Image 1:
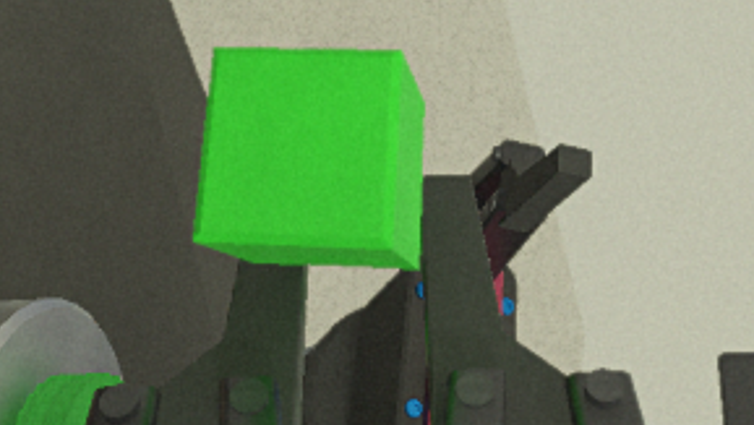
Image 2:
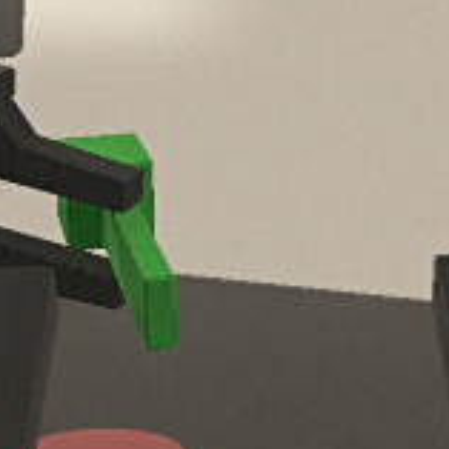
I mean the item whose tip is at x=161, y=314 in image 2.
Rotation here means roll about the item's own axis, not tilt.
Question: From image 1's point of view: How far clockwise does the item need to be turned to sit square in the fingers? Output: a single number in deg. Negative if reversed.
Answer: -5
